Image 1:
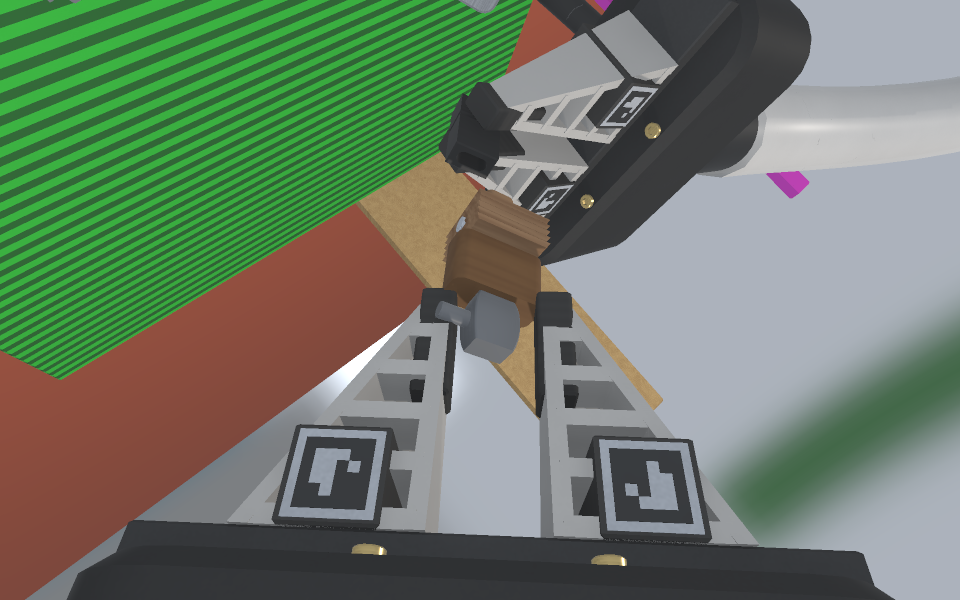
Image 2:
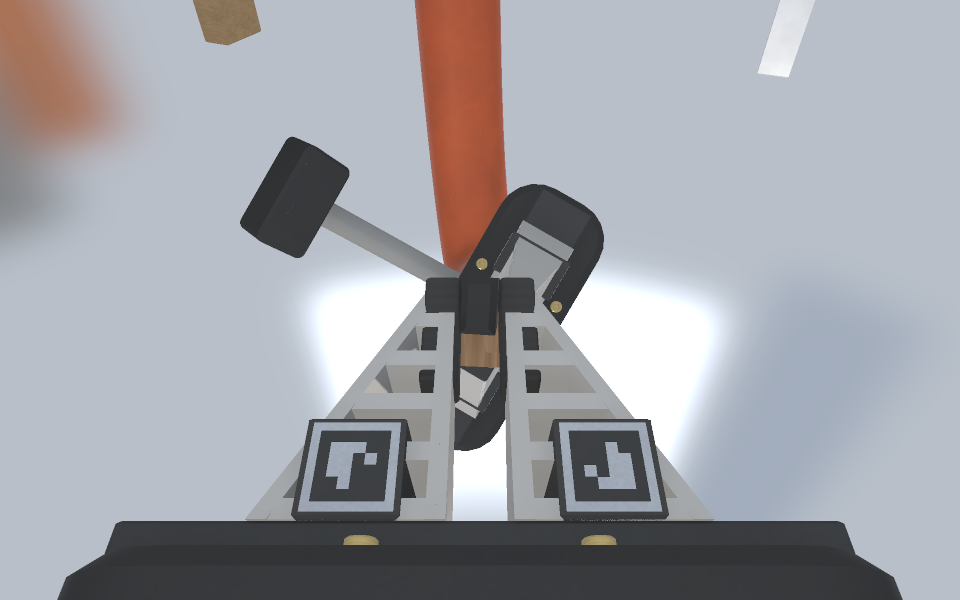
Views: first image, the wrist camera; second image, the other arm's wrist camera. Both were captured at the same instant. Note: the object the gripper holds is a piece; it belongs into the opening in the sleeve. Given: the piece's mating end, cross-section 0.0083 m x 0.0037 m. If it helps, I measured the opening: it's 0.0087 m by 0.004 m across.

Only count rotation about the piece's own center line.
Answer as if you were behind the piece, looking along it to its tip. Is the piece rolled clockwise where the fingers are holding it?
Yes

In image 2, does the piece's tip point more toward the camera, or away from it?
Toward

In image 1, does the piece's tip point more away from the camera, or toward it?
Away
